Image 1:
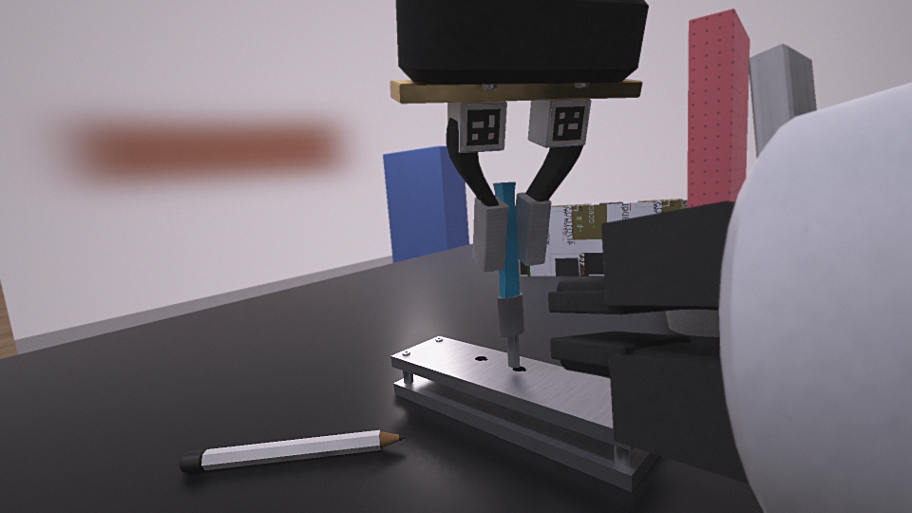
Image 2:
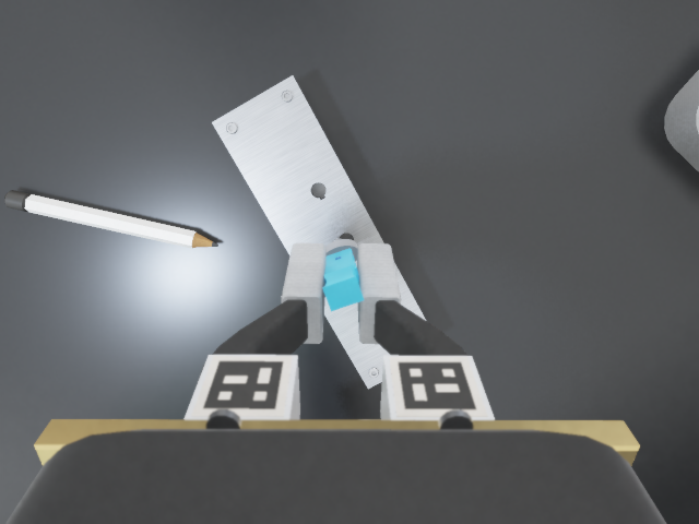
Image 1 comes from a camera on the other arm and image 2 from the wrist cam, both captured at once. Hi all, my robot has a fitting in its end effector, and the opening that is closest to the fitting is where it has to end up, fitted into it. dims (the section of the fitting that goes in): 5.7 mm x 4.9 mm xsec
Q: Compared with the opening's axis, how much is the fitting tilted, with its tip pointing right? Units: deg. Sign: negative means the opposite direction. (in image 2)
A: -0.6
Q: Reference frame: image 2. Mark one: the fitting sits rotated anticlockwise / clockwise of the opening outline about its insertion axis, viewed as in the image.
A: clockwise
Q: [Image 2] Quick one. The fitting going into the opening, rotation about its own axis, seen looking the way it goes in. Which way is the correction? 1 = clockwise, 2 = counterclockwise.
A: 2
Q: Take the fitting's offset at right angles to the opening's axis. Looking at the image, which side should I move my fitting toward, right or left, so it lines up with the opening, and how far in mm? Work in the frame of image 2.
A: Right, 3.1 mm
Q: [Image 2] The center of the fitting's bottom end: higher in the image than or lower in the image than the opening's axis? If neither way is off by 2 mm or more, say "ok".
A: ok
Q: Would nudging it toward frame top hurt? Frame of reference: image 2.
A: No
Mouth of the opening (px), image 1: [519, 368]
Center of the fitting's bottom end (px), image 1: [513, 365]
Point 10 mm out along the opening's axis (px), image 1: [517, 347]
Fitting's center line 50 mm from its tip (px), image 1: [507, 252]
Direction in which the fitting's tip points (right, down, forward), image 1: [0.07, 0.99, 0.14]
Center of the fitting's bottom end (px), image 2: [338, 244]
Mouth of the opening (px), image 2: [346, 240]
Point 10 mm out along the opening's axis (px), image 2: [347, 244]
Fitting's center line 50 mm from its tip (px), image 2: [341, 269]
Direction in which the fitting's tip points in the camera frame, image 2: [-0.04, -0.17, 0.98]
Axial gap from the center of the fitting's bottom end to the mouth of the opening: 2.6 mm
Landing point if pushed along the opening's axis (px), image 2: [338, 243]
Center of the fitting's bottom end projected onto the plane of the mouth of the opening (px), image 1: [513, 371]
